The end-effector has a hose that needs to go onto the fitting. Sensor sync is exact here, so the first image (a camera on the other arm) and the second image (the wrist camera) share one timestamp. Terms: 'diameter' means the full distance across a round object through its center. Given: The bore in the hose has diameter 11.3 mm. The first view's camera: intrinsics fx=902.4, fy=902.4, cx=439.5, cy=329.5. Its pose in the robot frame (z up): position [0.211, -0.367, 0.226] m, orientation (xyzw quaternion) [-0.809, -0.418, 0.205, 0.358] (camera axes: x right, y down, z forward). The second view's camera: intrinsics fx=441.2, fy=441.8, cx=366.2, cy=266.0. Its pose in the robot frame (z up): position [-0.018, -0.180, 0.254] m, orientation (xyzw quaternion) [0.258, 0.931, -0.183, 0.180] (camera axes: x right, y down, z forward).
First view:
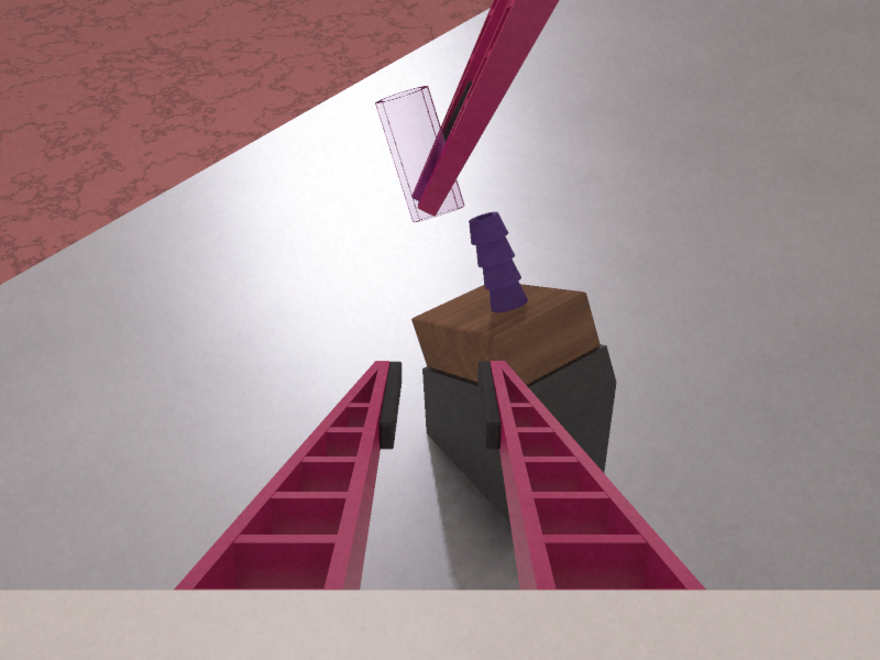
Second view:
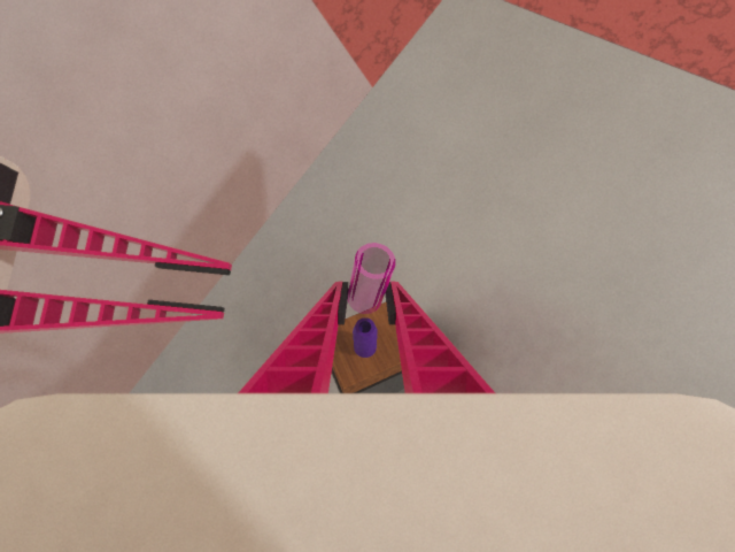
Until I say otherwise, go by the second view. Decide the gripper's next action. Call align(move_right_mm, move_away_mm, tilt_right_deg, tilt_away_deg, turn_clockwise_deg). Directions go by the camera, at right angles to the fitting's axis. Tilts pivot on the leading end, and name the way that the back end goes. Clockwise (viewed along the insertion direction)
align(0.0, -11.6, -7, 0, 0)
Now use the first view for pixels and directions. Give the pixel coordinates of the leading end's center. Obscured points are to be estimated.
[439, 214]
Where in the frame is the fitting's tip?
[483, 216]
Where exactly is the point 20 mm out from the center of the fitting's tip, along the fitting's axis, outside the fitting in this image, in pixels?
[462, 147]
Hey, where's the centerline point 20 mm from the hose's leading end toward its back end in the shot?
[417, 144]
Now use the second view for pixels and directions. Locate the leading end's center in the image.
[364, 297]
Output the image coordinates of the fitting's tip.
[365, 326]
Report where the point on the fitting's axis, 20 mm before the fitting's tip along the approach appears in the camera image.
[364, 308]
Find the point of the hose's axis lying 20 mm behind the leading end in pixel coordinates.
[370, 277]
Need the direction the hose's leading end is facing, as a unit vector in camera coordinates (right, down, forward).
[-0.12, 0.47, 0.88]
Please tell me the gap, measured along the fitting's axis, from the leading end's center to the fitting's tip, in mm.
4.5
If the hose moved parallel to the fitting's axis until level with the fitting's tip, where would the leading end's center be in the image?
[364, 302]
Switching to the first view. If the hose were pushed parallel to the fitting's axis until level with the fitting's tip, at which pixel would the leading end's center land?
[443, 229]
